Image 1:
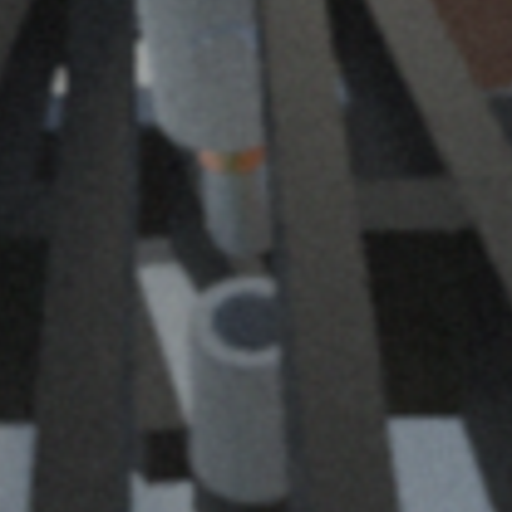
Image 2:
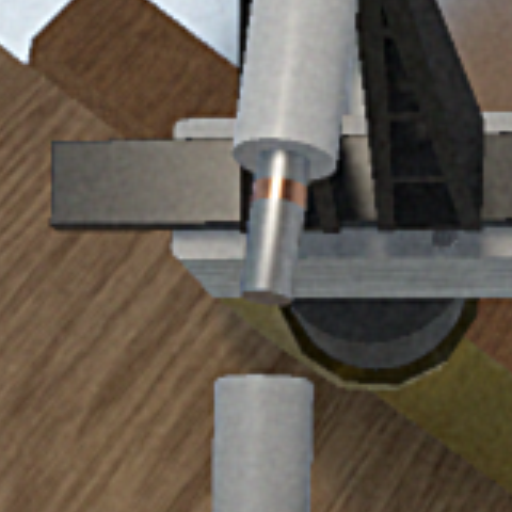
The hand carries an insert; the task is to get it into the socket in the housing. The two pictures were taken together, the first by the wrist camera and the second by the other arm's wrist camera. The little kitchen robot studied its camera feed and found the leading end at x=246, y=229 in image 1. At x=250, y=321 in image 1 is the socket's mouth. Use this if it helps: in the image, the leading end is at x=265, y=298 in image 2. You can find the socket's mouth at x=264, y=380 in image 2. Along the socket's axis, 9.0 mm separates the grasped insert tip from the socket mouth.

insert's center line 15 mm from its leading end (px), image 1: x=229, y=107
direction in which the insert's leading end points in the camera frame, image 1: [0.13, 0.80, 0.59]
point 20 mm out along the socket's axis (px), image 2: x=268, y=203
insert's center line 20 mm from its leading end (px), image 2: x=288, y=124
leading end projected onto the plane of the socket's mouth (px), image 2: x=263, y=378
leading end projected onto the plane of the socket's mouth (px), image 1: x=246, y=304

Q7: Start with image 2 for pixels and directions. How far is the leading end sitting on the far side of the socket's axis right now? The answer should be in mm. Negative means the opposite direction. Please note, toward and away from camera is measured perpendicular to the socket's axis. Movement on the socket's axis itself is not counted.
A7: -2.0

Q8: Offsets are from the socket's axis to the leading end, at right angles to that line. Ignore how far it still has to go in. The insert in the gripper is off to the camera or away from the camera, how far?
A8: To the camera, 2.0 mm.

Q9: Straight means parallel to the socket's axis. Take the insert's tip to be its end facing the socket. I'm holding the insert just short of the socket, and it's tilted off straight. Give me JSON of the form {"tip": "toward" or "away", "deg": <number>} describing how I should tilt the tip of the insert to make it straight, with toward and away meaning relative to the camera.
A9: {"tip": "away", "deg": 5}

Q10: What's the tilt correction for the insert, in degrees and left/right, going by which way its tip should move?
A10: 6° right

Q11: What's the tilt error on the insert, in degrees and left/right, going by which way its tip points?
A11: 6° left
